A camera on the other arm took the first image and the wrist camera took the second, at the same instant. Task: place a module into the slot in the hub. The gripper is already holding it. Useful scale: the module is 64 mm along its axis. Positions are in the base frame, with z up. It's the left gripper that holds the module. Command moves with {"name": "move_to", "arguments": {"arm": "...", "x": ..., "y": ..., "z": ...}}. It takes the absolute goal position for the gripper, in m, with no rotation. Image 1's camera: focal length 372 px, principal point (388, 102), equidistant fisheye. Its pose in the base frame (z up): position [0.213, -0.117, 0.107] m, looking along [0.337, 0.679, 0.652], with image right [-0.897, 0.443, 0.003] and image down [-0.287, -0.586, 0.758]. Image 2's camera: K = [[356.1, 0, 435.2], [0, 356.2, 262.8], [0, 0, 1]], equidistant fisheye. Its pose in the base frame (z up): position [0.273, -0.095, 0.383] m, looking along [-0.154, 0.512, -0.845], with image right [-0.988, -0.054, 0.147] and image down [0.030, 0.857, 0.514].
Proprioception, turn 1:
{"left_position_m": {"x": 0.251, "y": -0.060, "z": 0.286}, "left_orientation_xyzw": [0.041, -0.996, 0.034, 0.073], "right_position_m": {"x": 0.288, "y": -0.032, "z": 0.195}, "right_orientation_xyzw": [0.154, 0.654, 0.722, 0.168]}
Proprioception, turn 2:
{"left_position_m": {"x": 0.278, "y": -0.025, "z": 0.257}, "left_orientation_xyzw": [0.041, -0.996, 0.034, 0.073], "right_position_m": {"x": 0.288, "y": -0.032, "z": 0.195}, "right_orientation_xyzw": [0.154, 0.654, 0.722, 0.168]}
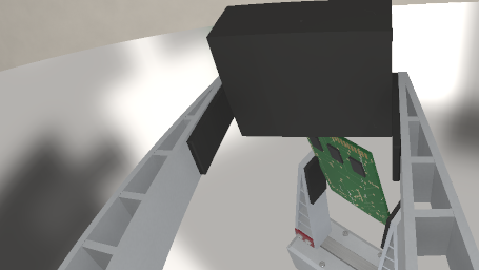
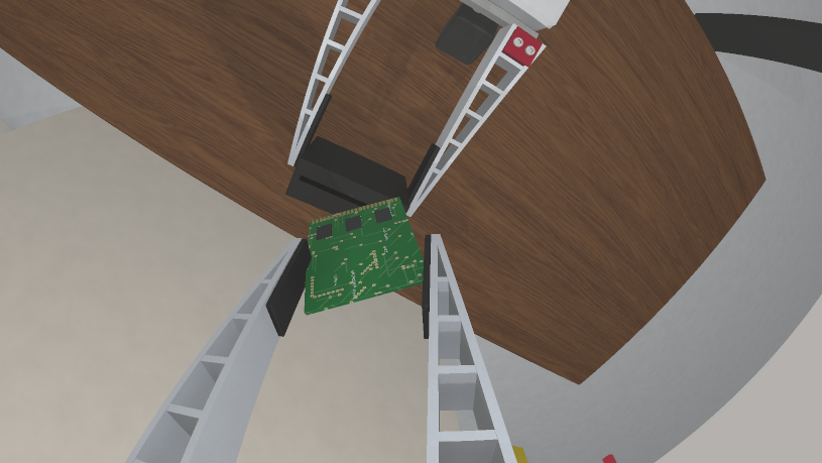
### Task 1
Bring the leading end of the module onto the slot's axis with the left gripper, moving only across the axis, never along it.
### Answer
{"name": "move_to", "arguments": {"arm": "left", "x": 0.285, "y": -0.030, "z": 0.257}}
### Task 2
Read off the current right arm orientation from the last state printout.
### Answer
[0.154, 0.654, 0.722, 0.168]
